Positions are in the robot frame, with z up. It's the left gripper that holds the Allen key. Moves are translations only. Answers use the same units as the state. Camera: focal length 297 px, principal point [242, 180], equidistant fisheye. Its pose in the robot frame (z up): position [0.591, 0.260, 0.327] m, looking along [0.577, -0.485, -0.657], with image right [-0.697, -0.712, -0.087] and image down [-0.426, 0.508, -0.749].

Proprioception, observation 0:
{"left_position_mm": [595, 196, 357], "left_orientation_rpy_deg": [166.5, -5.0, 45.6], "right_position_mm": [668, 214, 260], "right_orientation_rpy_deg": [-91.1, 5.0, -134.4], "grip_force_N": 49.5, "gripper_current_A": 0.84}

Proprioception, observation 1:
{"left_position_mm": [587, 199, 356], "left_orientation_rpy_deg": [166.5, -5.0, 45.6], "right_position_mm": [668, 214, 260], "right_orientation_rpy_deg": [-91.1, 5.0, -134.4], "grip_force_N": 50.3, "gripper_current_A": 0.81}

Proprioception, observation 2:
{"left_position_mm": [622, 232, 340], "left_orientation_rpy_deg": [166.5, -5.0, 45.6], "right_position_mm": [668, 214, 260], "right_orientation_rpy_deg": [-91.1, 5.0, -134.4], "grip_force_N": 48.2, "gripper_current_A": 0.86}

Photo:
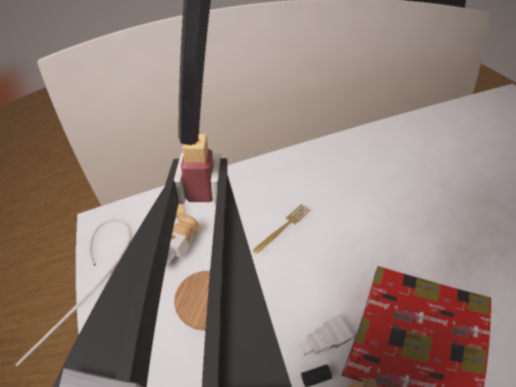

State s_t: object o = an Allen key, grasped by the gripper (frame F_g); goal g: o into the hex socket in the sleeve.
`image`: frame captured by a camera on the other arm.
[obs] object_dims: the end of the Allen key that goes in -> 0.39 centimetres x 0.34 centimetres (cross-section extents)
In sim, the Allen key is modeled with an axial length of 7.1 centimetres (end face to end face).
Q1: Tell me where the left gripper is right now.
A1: [622, 232, 340]
